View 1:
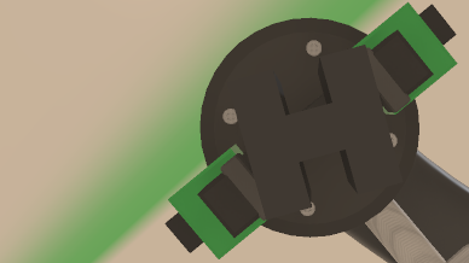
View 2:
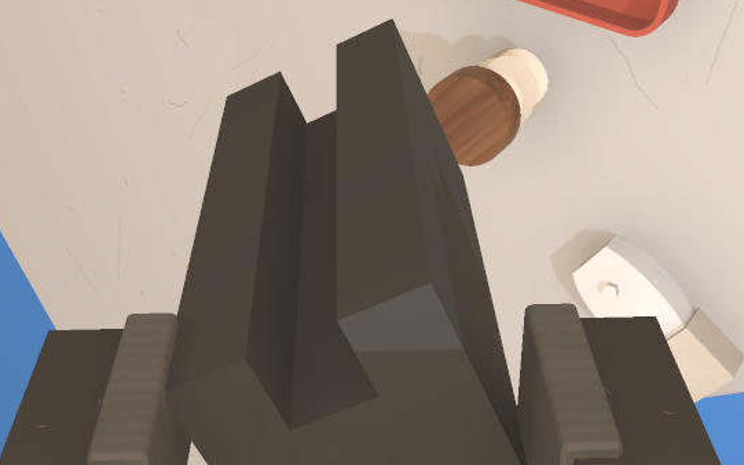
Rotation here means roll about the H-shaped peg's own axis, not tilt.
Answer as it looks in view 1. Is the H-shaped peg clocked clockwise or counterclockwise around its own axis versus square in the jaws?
Clockwise
